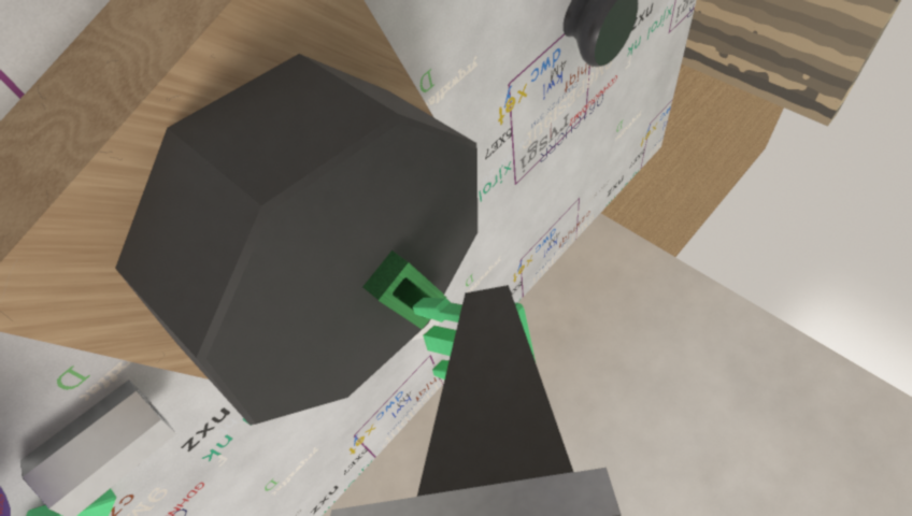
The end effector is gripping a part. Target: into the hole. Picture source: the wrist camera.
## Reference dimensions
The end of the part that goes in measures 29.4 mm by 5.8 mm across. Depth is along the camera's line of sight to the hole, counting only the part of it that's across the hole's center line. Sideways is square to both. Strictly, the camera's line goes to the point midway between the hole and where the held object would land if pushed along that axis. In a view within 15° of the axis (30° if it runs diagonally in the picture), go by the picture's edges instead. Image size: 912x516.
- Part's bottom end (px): (429, 337)
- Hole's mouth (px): (415, 298)
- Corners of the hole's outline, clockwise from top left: (405, 275), (437, 302), (425, 318), (390, 294)
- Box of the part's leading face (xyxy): [412, 296, 444, 376]
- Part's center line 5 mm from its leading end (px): (441, 340)
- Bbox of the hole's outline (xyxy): [390, 275, 437, 318]
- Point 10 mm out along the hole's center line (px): (437, 316)
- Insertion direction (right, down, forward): [-0.73, -0.52, 0.43]
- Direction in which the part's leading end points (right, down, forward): [-0.78, -0.09, 0.62]
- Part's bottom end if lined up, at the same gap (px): (446, 322)
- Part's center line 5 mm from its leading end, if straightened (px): (440, 346)
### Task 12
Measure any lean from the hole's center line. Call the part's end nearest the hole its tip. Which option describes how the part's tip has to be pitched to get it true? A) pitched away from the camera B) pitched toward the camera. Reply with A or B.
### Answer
B
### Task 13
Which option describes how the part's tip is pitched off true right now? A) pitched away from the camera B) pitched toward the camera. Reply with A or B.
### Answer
A
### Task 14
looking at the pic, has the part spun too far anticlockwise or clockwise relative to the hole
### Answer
clockwise
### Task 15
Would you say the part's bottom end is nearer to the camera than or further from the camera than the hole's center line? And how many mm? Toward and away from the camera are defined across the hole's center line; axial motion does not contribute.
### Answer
Nearer, 3.0 mm
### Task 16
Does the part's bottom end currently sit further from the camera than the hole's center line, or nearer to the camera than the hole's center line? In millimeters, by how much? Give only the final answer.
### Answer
Nearer, 3.0 mm
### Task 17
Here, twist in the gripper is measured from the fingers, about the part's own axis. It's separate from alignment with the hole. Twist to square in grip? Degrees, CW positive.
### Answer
+3°
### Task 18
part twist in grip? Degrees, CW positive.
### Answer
-3°
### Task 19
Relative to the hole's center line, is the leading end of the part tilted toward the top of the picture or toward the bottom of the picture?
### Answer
Down
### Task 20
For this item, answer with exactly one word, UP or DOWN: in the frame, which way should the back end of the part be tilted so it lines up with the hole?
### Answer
DOWN
